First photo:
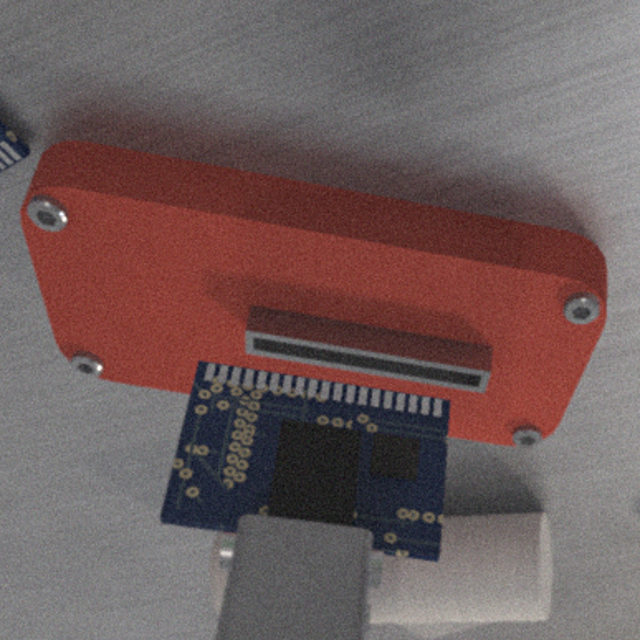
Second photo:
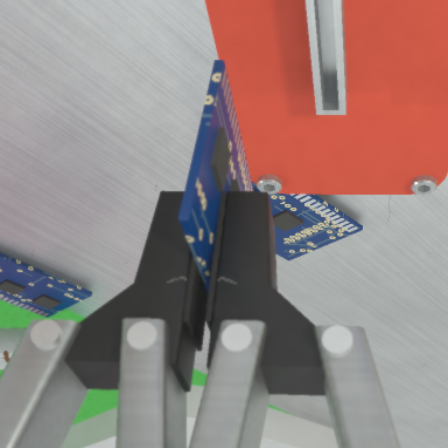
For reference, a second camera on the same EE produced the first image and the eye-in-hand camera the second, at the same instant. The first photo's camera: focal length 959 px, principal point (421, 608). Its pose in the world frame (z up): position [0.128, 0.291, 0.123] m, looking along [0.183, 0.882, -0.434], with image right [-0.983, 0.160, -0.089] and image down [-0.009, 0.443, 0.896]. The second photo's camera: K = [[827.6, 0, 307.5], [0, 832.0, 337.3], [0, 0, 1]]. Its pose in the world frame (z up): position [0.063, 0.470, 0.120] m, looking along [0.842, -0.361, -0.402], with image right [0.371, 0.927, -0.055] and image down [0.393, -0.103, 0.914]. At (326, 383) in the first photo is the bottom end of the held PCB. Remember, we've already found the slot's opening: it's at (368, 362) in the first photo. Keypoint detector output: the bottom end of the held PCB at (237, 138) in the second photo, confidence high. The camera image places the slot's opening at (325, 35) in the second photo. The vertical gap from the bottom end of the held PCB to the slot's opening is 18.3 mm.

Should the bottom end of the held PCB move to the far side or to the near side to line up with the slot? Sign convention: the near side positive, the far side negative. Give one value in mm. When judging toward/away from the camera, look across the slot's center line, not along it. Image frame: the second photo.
9

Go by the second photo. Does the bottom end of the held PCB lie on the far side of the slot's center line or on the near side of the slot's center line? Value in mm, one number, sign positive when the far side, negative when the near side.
9

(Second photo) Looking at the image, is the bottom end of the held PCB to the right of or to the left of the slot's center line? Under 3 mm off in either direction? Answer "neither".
left

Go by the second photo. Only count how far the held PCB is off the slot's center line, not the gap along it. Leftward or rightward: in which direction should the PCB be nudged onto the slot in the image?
Rightward

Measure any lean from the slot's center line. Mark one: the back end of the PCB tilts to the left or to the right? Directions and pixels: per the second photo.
left

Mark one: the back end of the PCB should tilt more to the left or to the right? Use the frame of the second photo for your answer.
right
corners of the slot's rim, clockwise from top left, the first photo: (253, 337), (482, 375), (478, 387), (253, 349)
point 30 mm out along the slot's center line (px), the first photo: (348, 501)
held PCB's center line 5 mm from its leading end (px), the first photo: (322, 406)
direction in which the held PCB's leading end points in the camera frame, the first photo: [0.07, -0.86, 0.50]
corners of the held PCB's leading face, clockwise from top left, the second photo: (214, 59), (224, 59), (256, 200), (248, 199)
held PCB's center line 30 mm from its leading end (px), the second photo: (208, 282)
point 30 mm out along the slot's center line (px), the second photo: (317, 172)
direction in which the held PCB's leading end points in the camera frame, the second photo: [0.13, -0.90, 0.40]
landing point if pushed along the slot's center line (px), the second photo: (246, 59)
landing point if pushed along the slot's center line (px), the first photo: (340, 296)
